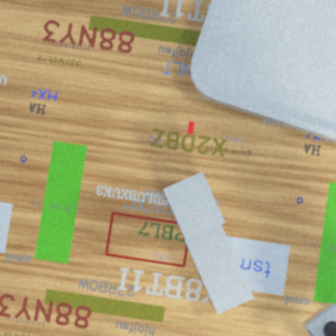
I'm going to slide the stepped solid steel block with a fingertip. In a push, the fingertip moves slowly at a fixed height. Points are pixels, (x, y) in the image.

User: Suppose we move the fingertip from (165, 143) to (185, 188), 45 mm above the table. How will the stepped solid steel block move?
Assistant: It slides along with almost no turn.
